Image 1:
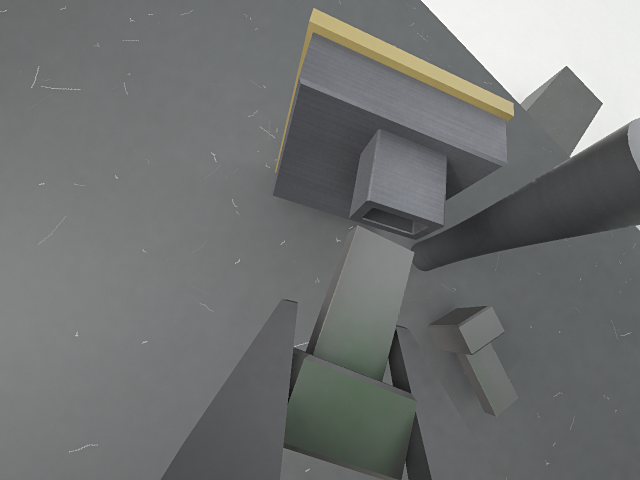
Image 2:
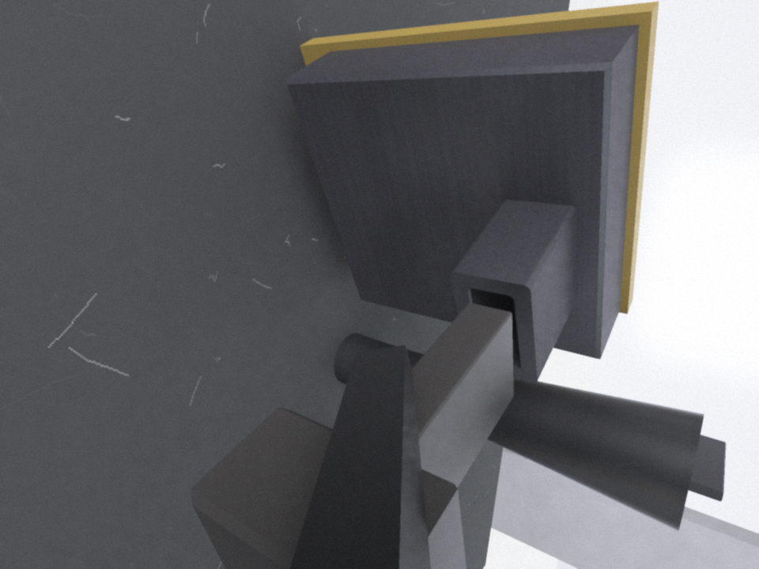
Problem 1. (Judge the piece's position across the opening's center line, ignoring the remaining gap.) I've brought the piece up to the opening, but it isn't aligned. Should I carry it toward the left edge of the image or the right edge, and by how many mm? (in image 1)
The right edge, 3.4 mm
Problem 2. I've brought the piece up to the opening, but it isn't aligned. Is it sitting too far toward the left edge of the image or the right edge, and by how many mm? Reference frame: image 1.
The left edge, 3.4 mm
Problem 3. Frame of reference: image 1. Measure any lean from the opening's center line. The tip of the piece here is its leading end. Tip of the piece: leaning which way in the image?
Right
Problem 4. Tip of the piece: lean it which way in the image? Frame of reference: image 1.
Left
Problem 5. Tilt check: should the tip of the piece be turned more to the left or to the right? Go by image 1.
left
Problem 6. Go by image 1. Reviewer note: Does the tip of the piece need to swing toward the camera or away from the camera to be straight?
The tip needs to swing 4° toward the camera.
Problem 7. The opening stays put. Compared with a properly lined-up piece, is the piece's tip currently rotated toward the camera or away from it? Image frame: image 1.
The tip is rotated 4° away from the camera.
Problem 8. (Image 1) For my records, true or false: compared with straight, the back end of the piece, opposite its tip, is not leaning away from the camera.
True
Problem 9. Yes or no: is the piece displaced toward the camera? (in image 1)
Yes
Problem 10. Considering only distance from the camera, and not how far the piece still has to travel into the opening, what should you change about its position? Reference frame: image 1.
Move it farther from the camera
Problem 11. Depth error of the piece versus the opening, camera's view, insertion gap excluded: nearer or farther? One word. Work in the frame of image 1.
nearer
